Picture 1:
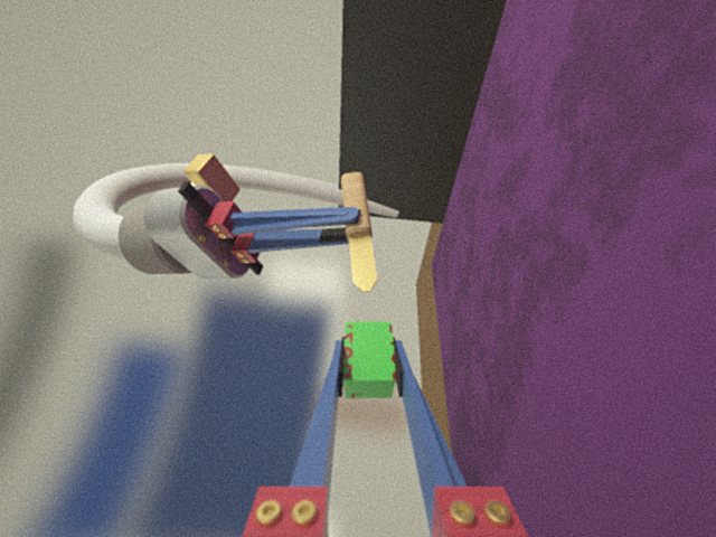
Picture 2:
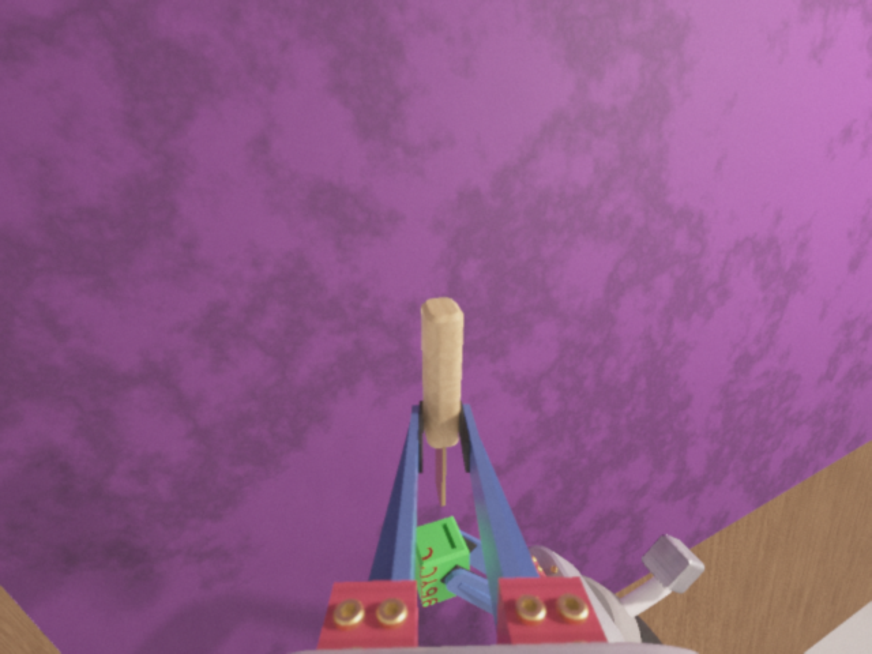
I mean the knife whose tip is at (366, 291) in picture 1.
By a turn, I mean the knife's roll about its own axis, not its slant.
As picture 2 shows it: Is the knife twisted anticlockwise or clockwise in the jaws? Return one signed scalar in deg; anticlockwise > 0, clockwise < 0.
12
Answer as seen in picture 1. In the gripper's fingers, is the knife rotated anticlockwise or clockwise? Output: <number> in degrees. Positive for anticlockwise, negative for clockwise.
-12
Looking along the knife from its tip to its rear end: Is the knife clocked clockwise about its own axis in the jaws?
Yes
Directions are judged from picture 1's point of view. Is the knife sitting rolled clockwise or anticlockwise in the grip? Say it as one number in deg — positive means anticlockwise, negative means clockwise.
-12
